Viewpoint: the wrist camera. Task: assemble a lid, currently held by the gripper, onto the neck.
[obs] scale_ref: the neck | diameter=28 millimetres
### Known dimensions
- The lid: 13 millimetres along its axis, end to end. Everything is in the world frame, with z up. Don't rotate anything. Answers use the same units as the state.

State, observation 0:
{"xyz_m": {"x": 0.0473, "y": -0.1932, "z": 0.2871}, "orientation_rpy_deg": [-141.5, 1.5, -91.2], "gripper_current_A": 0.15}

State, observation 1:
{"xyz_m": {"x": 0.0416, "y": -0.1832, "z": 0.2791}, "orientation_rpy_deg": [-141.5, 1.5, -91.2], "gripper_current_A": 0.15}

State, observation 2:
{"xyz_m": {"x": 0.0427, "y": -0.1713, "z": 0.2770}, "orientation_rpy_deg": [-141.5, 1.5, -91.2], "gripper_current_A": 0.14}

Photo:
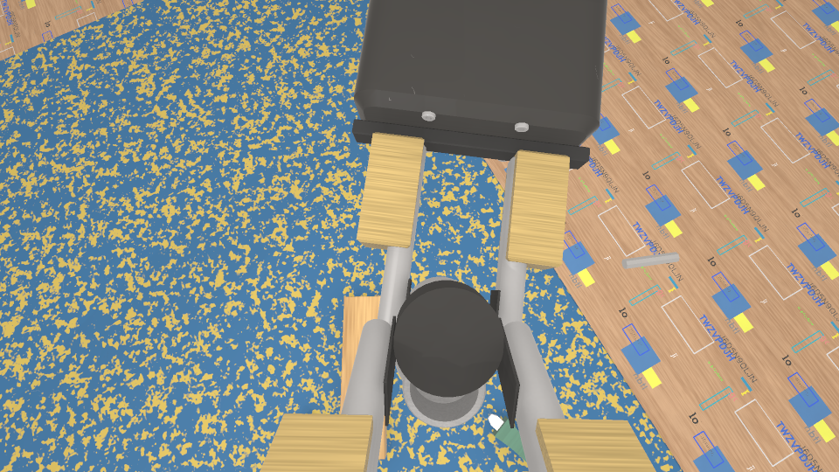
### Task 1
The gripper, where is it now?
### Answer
{"x": 0.0427, "y": -0.1713, "z": 0.2770}
